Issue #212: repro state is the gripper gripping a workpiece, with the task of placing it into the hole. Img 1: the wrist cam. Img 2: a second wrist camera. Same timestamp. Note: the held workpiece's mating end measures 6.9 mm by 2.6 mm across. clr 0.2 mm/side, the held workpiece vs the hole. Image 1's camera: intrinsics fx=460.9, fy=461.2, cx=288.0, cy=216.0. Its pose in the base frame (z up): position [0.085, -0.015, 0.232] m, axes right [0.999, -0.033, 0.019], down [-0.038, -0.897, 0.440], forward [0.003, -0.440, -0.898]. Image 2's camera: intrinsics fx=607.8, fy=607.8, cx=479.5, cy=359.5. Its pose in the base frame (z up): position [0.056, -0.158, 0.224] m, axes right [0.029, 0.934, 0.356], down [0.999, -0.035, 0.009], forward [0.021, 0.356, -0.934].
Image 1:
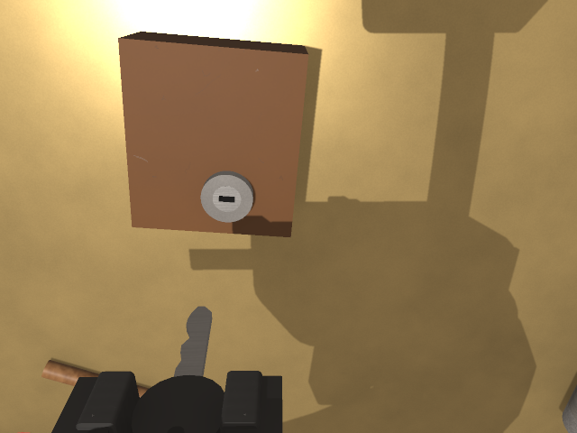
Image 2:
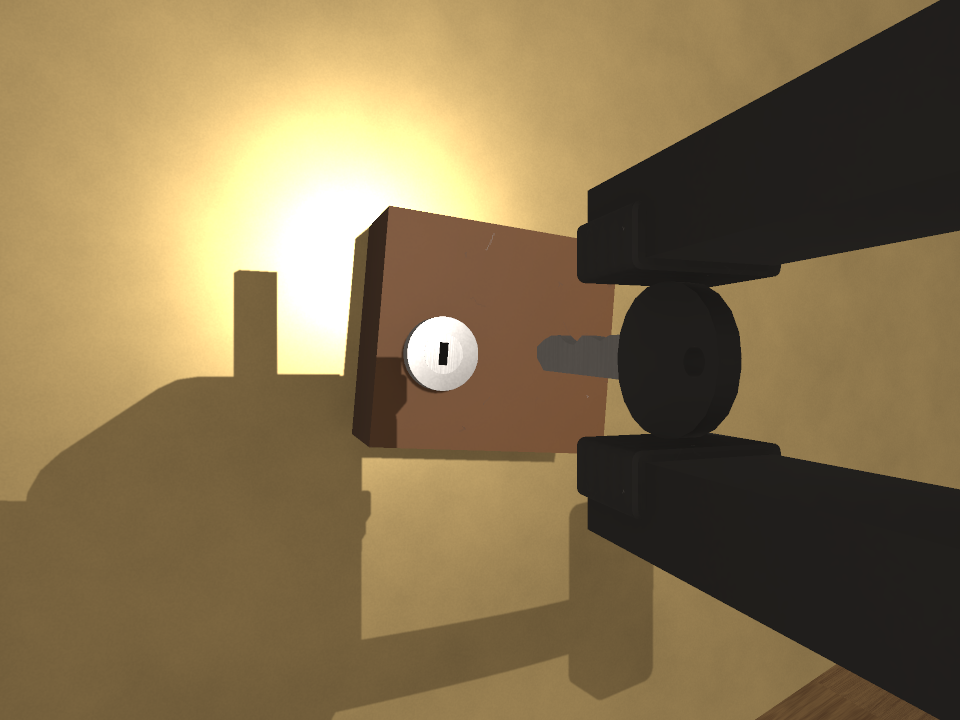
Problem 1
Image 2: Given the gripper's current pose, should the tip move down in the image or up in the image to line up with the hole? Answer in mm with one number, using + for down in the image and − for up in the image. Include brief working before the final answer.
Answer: Tip at (542, 352), hole at (443, 353)
Gap along the axis ≈ 76.6 mm
Pushed straight in, it lands at (433, 352)
Its miss has a component of 0.8 px up in the image
Scale that way ≈ 3.15 px/mm
Offset = 0.8 / 3.15 = 0.3 mm
Answer: 0.3
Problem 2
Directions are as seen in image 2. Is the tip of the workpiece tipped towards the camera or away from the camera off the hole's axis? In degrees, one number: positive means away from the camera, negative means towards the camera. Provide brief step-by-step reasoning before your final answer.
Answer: If it were straight, the workpiece would be seen about 27° from end-on
It's seen about 27° from end-on
Its rear end leans 27 - 27 = 0°
Answer: 0
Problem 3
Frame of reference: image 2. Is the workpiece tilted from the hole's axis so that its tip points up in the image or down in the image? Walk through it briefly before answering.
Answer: Tip at (542, 352)
50 mm back along its center line: (727, 363)
If it were straight, that would be at (727, 350)
The difference has a component of 12.3 px down in the image
At about 8.17 px/mm, that's 12.3 / 8.17 = 1.5 mm
Its rear end leans asin(1.5 / 50) = 2° that way, so its tip points up in the image
Answer: up
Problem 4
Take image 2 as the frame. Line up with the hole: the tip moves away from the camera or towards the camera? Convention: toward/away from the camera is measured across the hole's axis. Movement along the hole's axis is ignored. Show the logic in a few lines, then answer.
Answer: Image 2: tip at (542, 352), hole at (443, 353)
Image 1: tip at (201, 309), hole at (226, 199)
Let g be the gap along the axis, d the offset away from image 2's camera, and s the offset downward in image 2
s ≈ -0.3 mm
In image 2 it looks 19.7 mm out along the axis: 0.3 g + 0.95 d = 19.7
In image 1 it looks 35.1 mm out along the axis: 0.42 g - 0.87 d - 0.26 s = 35.1
Solving: g = 76.4 mm, d = -3.4 mm
Answer: away
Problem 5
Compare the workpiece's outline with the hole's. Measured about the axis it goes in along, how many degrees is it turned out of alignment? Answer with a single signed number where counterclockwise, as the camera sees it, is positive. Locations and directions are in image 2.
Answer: +5 degrees
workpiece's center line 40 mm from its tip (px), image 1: (180, 416)
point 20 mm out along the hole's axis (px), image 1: (221, 218)
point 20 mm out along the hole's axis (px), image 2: (464, 353)
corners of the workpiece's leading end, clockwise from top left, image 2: (536, 346), (548, 347), (548, 357), (536, 357)
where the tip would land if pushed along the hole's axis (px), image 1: (226, 205)
